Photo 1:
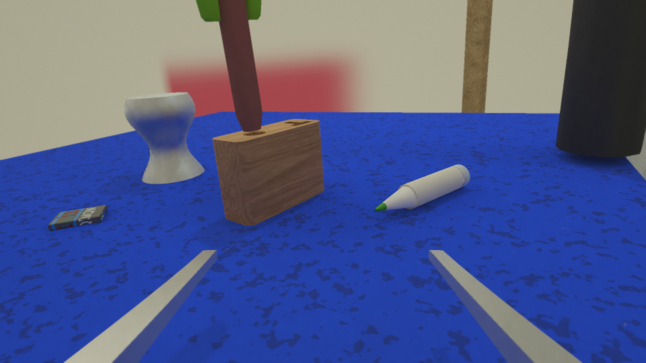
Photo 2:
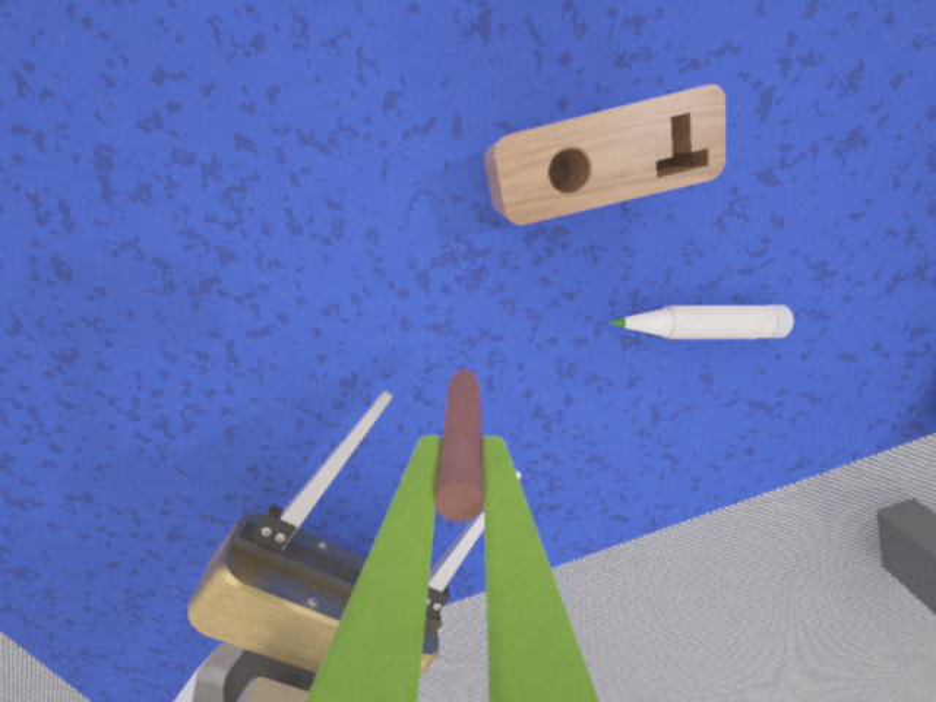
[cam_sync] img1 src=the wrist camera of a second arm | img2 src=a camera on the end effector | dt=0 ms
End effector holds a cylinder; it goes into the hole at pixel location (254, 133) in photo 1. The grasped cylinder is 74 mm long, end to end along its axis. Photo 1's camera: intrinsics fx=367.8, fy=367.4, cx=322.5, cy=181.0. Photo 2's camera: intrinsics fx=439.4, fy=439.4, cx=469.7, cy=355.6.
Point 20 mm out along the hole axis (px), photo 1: (251, 105)
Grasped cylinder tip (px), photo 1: (251, 129)
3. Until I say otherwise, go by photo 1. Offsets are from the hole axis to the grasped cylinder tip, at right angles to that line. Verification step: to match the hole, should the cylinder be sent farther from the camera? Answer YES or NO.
YES
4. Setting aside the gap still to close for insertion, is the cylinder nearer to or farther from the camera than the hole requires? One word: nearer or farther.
nearer
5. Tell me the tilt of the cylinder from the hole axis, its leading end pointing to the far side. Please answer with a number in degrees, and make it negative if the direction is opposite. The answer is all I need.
1
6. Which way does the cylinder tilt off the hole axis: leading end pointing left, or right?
Right
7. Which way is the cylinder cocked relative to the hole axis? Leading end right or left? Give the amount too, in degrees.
Right, 2°
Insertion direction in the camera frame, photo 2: [-0.04, -0.38, 0.92]
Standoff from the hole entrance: 18 mm
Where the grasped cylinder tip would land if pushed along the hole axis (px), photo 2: (463, 361)
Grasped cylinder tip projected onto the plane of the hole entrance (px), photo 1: (256, 164)
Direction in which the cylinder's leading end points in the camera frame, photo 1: [0.10, 0.94, 0.34]
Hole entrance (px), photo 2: (569, 171)
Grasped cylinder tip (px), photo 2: (464, 378)
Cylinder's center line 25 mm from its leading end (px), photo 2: (463, 408)
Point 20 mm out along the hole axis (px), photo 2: (584, 170)
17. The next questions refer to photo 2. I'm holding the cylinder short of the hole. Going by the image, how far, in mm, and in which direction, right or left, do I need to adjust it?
41 mm, right
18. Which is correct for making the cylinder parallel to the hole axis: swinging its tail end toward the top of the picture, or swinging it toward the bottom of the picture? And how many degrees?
0°
